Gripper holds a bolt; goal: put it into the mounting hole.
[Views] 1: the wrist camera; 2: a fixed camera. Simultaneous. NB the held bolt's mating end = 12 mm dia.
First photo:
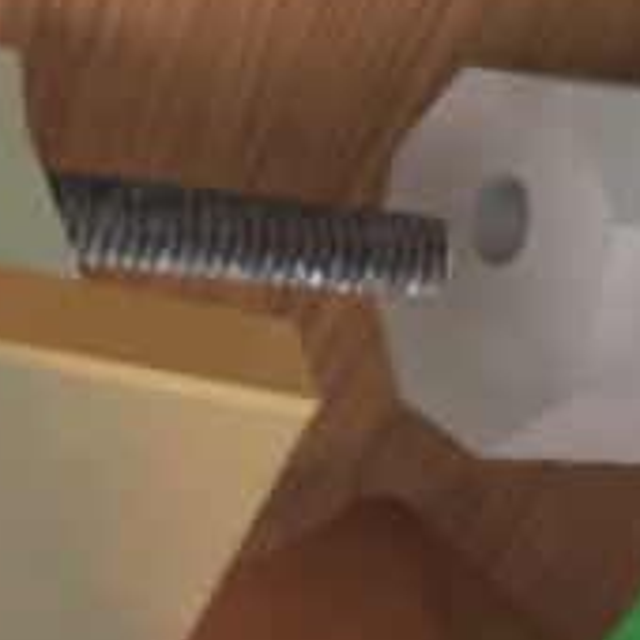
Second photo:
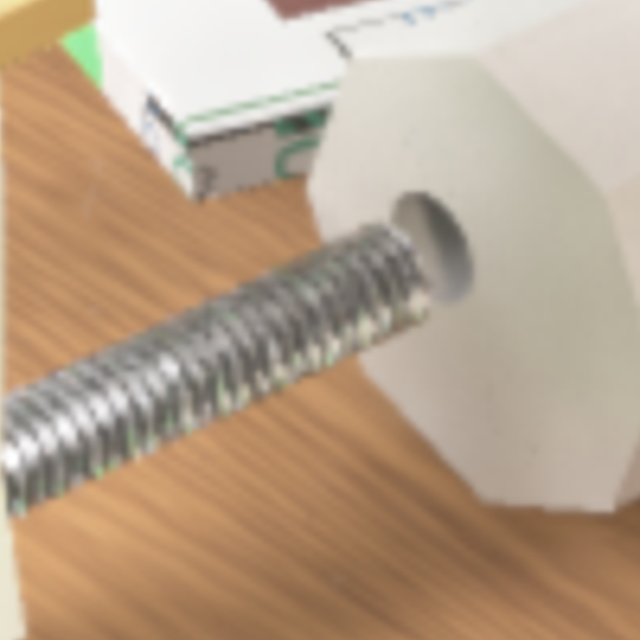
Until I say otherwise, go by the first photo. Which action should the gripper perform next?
Tilt the bolt's back end 3° down in the image, pivoting on its tip. Move the bolt 6 mm up in the image. Then slide it straight in.
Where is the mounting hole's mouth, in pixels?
[498, 218]
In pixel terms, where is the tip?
[432, 259]
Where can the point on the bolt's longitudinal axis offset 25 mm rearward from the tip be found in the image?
[259, 238]
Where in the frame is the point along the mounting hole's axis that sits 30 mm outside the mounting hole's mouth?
[292, 202]
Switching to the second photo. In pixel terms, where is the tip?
[398, 271]
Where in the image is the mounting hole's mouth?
[432, 247]
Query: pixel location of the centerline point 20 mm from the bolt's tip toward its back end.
[246, 344]
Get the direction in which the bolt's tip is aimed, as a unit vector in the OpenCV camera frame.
[0.74, -0.36, 0.57]
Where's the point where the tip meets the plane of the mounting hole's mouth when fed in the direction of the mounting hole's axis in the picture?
[464, 239]
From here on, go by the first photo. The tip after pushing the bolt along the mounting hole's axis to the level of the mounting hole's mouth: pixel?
[494, 263]
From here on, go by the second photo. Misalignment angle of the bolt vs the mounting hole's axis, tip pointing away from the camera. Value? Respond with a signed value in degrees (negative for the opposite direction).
-3
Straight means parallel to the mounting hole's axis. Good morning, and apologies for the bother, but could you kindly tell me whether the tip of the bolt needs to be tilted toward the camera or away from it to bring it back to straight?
Away
